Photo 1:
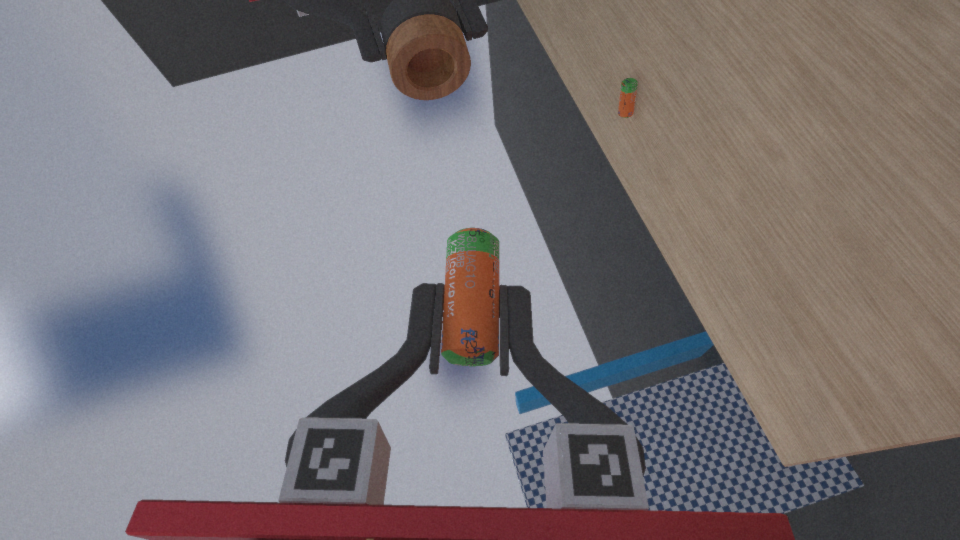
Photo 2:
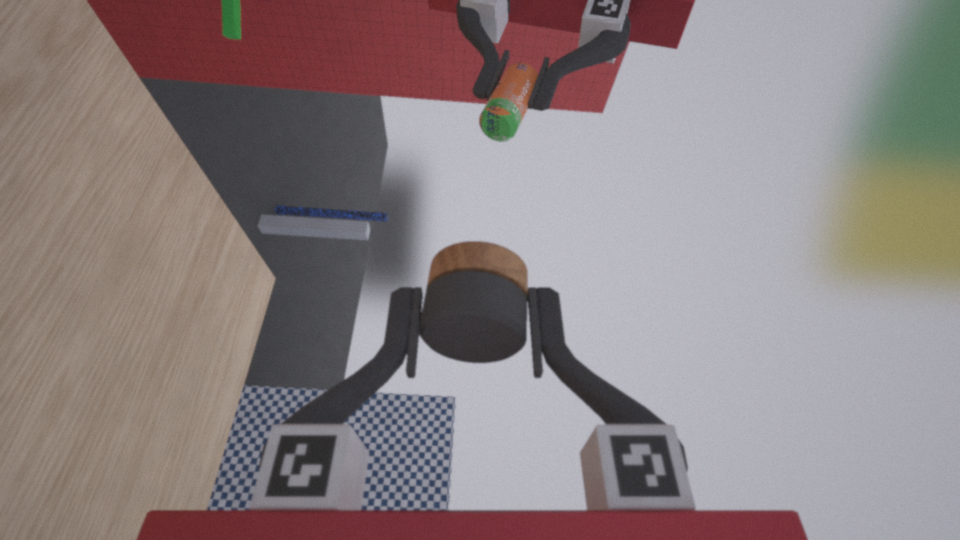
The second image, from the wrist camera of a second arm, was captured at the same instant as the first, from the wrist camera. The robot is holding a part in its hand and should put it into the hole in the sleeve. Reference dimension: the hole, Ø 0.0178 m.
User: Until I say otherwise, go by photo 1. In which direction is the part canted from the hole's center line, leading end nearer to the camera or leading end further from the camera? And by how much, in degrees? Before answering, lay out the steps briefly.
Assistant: If it were straight, the part would be seen about 64° from end-on
It's seen about 63° from end-on
Its tail end leans 64 - 63 = 1° nearer to the camera, so its leading end points further from the camera
Final answer: 1° further

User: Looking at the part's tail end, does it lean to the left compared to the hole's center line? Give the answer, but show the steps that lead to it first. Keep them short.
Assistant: Leading end at (473, 236)
30 mm back along its center line: (470, 332)
If it were straight, that would be at (497, 329)
The difference has a component of 26.9 px to the left
At about 3.53 px/mm, that's 26.9 / 3.53 = 7.6 mm
Its tail end leans asin(7.6 / 30) = 15° that way, so its leading end points to the right
Final answer: Yes

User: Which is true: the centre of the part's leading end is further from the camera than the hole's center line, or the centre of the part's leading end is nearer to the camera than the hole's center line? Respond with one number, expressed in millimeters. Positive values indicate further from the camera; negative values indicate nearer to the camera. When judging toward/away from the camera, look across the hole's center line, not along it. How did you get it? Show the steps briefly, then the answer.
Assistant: Photo 1: leading end at (473, 236), hole at (431, 70)
Photo 2: leading end at (496, 127), hole at (479, 272)
Let g be the gap along the axis, d the offset away from photo 1's camera, and s the offset to the right in photo 1
s ≈ -0.7 mm
In photo 1 it looks 47.9 mm out along the axis: 0.7 g + 0.72 d = 47.9
In photo 2 it looks 57.9 mm out along the axis: 0.8 g - 0.6 d + 0.03 s = 57.9
Solving: g = 70.7 mm, d = -2.2 mm
Final answer: -2.2
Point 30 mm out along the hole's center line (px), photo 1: (448, 135)
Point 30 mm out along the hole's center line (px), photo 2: (486, 203)
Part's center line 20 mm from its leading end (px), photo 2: (510, 100)
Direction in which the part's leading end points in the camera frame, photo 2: [-0.33, 0.76, -0.56]
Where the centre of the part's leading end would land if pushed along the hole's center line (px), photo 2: (482, 268)
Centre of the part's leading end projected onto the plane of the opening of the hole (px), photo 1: (428, 66)

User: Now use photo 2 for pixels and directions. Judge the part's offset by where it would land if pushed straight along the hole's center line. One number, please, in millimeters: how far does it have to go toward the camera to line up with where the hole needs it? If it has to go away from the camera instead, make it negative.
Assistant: -2.1 mm

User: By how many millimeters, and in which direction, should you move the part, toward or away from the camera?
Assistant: 2.1 mm away from the camera

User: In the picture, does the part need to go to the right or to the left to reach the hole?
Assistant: It needs to go to the left.

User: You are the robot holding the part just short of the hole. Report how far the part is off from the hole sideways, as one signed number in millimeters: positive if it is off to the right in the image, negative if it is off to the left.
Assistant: +0.8 mm
